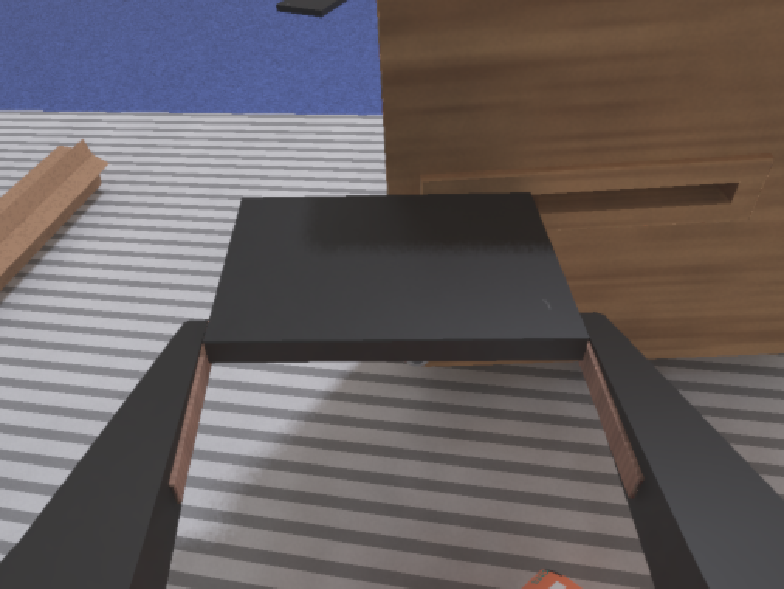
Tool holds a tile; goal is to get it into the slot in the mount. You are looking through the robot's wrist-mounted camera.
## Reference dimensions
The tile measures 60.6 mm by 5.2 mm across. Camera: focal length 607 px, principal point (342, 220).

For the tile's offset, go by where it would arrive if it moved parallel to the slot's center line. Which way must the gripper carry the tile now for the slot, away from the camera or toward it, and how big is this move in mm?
Away from the camera, 15.7 mm.
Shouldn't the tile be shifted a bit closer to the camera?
No
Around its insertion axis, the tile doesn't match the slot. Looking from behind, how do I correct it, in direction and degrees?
Counter-clockwise by 3.1°
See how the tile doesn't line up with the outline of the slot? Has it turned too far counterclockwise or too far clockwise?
clockwise
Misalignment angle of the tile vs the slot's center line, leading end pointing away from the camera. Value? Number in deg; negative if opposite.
2.1
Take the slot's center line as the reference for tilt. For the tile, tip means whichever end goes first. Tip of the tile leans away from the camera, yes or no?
Yes
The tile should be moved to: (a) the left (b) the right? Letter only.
b
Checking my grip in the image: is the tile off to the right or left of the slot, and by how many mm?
Left, 41.2 mm
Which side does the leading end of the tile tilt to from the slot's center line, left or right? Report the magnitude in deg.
Left, 0.9°
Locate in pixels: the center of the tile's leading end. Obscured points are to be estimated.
(384, 204)
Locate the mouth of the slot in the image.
(588, 201)
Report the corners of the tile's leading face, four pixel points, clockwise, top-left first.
(241, 197), (530, 191), (526, 211), (244, 216)
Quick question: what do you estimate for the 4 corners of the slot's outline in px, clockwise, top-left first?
(446, 199), (739, 182), (731, 203), (445, 219)
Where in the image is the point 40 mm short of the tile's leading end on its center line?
(393, 349)
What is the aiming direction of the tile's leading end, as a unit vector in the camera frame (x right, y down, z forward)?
[0.02, -0.60, 0.80]
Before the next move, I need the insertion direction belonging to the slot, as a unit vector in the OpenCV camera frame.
[0.02, -0.63, 0.78]
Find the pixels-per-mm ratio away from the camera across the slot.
3.5
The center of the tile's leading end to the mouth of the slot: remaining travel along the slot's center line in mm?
3.0 mm
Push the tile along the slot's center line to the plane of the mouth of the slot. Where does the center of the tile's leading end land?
(384, 195)
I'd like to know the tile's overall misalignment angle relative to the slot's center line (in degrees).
2.3°
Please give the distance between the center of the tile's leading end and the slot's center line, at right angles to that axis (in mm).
44.1 mm
